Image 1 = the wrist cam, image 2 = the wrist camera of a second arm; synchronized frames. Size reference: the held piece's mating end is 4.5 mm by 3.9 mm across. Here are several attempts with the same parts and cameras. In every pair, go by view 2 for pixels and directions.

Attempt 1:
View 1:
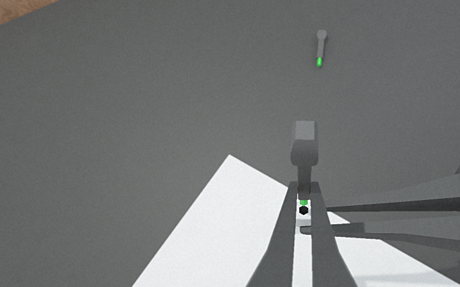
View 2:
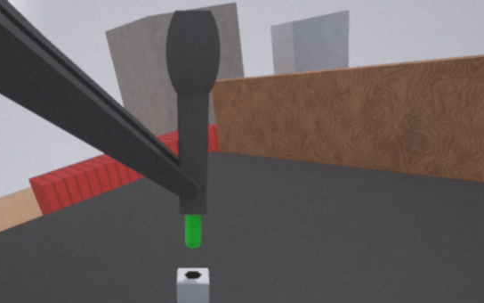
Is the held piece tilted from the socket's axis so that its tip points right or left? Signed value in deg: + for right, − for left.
0
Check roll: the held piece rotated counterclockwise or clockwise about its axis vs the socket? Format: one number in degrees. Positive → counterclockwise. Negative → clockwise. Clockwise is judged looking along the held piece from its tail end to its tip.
0
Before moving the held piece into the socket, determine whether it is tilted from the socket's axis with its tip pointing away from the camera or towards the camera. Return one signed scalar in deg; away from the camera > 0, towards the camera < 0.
0
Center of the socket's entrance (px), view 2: (193, 274)

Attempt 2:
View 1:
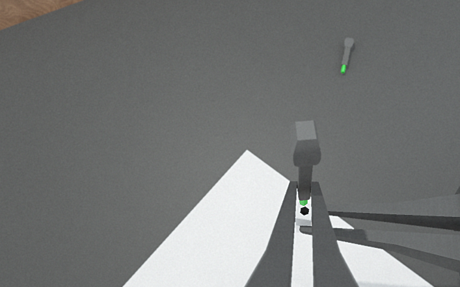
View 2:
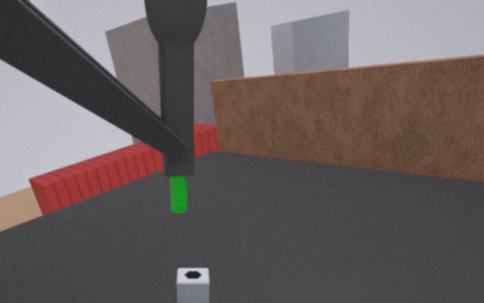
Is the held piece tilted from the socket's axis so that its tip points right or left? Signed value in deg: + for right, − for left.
0
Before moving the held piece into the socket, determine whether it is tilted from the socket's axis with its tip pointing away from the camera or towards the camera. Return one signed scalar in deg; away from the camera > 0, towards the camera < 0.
0
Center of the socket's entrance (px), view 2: (193, 274)

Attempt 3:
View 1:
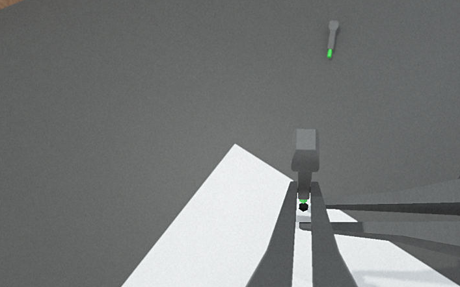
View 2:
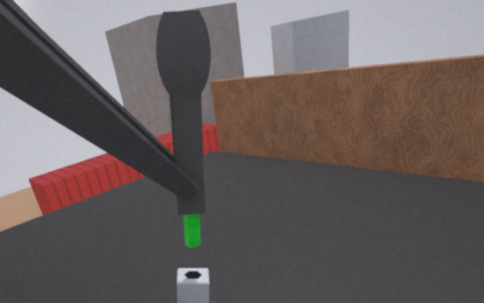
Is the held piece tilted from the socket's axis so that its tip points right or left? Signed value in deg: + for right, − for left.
+3
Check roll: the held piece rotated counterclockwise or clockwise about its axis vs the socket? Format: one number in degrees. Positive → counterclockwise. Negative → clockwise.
+3
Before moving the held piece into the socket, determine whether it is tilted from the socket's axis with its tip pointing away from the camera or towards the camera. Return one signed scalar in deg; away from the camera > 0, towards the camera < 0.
0
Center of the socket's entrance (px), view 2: (193, 274)

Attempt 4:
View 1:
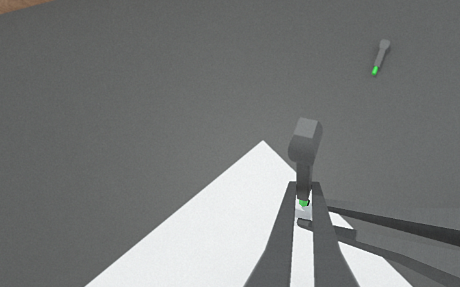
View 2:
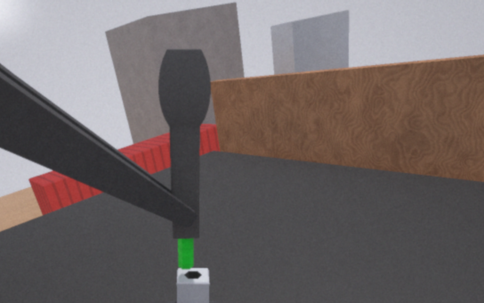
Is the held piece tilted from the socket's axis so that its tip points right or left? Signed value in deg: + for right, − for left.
0
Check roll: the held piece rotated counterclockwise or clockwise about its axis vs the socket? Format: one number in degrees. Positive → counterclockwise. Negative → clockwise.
+2
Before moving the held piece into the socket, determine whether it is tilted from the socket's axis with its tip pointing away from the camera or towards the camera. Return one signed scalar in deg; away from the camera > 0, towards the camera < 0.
0
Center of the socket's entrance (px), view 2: (193, 274)

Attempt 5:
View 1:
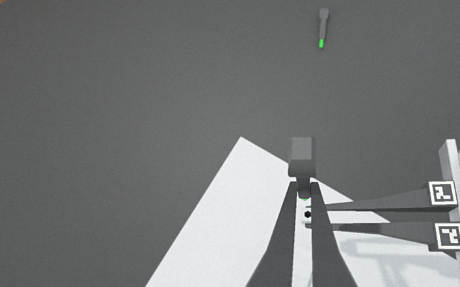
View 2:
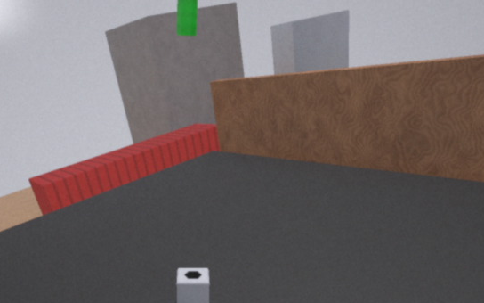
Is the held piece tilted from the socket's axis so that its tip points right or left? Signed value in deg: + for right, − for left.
-3
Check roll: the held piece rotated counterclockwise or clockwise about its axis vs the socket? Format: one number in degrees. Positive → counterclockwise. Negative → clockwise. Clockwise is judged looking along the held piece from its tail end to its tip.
0
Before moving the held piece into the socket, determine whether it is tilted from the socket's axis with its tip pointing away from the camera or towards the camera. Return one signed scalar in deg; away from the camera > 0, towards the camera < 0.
-1
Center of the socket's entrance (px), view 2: (193, 274)
